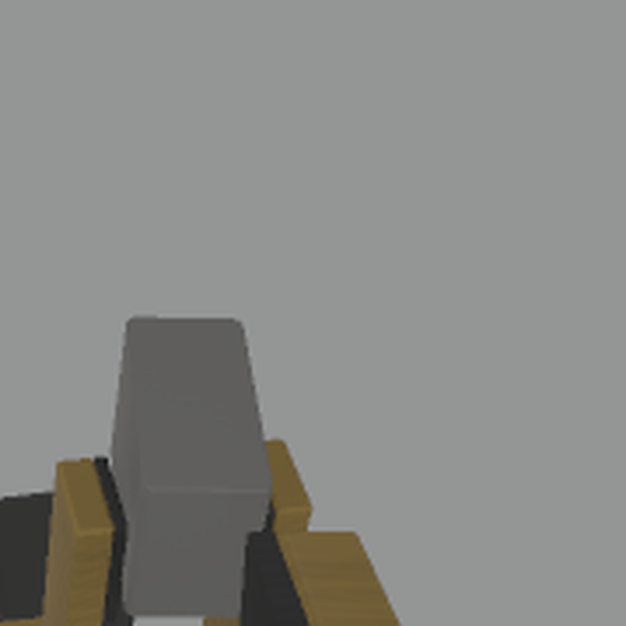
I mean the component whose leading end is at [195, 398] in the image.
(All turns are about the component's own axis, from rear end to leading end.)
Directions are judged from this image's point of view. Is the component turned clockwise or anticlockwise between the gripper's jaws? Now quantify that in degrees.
clockwise, 9.3 degrees
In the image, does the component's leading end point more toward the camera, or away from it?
toward
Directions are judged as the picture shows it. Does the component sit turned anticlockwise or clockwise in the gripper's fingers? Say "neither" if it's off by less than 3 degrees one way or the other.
clockwise
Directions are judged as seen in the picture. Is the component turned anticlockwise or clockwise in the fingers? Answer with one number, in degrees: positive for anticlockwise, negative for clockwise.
-9.3
